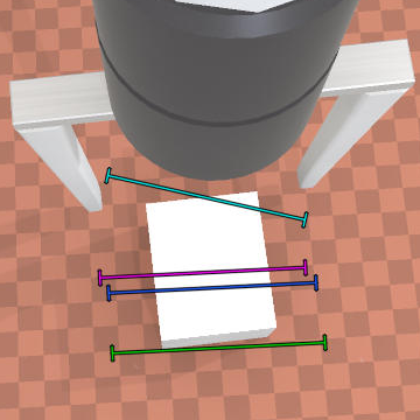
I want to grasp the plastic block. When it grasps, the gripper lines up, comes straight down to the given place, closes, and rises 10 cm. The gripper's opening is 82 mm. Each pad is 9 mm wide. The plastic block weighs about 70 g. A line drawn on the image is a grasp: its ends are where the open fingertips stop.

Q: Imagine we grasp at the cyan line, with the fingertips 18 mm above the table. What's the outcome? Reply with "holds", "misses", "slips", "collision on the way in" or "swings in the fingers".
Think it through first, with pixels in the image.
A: Open fingertips: (107, 175) and (304, 219)
Way in: clear.
The fingers overlap it by 16 mm from their tips.
They meet a corner or a slope.
That's too steep for friction to hold.
Answer: slips
